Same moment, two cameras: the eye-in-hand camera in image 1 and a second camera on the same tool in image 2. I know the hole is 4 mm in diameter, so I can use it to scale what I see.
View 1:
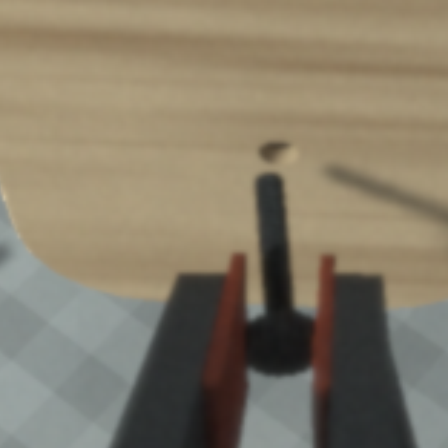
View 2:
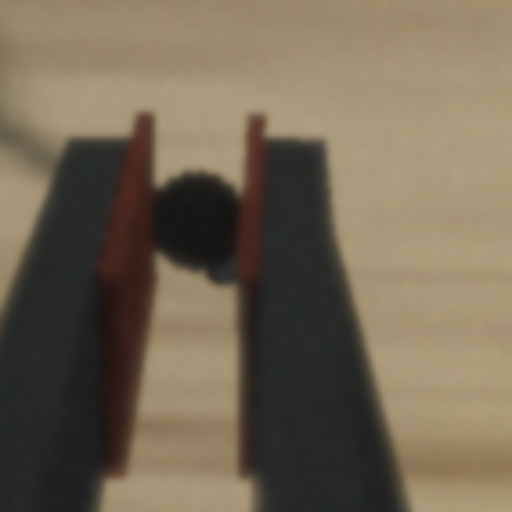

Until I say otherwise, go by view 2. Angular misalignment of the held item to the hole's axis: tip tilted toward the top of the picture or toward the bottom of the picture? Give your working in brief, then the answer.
Tip at [232, 267]
20 mm back along its center line: [196, 219]
If it were straight, that would be at [233, 196]
The difference has a component of 22.8 px toward the bottom of the picture
At about 13.47 px/mm, that's 22.8 / 13.47 = 1.7 mm
Its tail end leans asin(1.7 / 20) = 5° that way, so its tip points toward the top of the picture
So: Up
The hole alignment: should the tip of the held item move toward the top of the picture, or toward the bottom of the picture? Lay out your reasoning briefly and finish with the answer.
Tip at [232, 267], hole at [224, 264]
Gap along the axis ≈ 4.3 mm
Pushed straight in, it lands at [231, 280]
Its miss has a component of 16.0 px toward the bottom of the picture
Scale that way ≈ 11.54 px/mm
Offset = 16.0 / 11.54 = 1.4 mm
So: Up
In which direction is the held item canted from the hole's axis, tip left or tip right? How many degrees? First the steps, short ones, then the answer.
Tip at [232, 267]
20 mm back along its center line: [196, 219]
If it were straight, that would be at [233, 196]
The difference has a component of 36.9 px left
At about 14.07 px/mm, that's 36.9 / 14.07 = 2.6 mm
Its tail end leans asin(2.6 / 20) = 7° that way, so its tip points right
So: 7 degrees right
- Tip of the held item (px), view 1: [268, 180]
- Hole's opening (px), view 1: [278, 153]
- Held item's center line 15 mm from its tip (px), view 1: [279, 306]
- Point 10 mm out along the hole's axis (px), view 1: [271, 237]
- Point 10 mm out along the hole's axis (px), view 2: [225, 231]
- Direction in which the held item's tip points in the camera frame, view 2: [0.07, 0.24, 0.97]
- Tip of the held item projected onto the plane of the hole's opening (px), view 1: [271, 144]
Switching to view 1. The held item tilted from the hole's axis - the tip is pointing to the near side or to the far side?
Far side
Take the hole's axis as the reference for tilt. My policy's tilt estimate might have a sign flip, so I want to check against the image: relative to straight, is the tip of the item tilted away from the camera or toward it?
The tip is tilted away from the camera.
